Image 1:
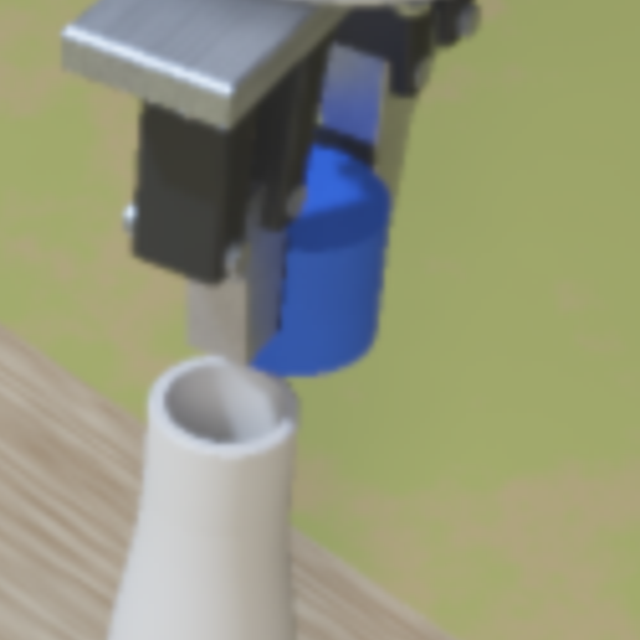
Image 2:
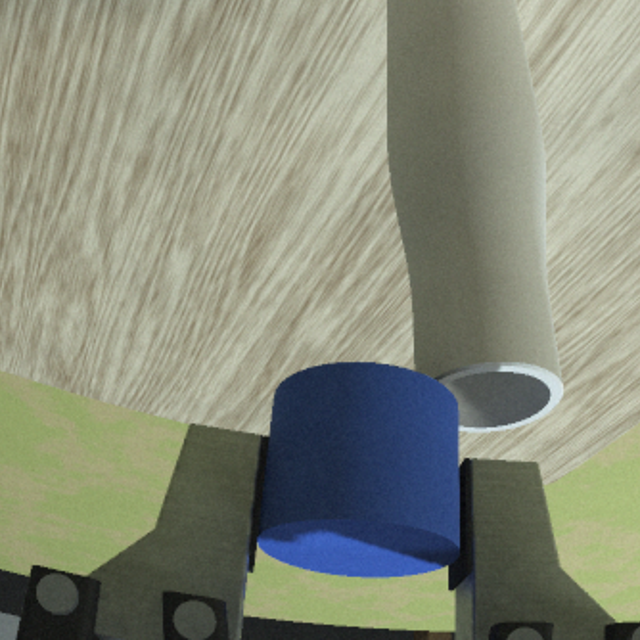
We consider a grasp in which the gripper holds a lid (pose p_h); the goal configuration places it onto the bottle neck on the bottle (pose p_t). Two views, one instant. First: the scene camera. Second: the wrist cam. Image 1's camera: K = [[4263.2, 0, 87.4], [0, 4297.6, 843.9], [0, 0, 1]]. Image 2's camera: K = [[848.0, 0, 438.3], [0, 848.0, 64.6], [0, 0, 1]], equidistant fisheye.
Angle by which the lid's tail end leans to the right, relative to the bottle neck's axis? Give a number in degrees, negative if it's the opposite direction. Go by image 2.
-3

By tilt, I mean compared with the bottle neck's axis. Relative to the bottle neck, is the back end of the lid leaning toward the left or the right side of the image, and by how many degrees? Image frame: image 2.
Toward the left side, 3 degrees

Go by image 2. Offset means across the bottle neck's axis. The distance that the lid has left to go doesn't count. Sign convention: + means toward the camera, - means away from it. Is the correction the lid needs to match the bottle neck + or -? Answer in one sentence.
The correction is -.

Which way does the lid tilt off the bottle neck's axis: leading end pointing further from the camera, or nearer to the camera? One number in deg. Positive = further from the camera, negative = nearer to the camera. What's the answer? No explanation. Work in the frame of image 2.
-1

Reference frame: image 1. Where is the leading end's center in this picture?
(289, 323)

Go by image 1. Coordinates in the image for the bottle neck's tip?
(225, 403)

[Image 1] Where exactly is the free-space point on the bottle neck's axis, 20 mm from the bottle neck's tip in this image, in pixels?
(236, 286)

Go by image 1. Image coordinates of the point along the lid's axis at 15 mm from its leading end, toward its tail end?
(298, 233)

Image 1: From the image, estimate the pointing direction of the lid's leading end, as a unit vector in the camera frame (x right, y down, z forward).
[-0.05, 0.73, 0.69]

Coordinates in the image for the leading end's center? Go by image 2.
(365, 405)

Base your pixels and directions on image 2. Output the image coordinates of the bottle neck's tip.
(490, 401)

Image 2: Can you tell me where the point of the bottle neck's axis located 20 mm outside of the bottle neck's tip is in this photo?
(502, 534)

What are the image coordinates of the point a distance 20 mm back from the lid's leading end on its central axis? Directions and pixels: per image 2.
(358, 546)

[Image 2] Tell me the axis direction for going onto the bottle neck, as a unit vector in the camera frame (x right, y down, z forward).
[-0.05, -0.63, 0.77]

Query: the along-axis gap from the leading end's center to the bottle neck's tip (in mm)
2.0 mm

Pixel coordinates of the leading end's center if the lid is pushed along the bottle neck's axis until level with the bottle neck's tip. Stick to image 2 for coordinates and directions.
(365, 392)

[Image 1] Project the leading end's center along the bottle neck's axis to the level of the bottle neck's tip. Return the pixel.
(287, 335)
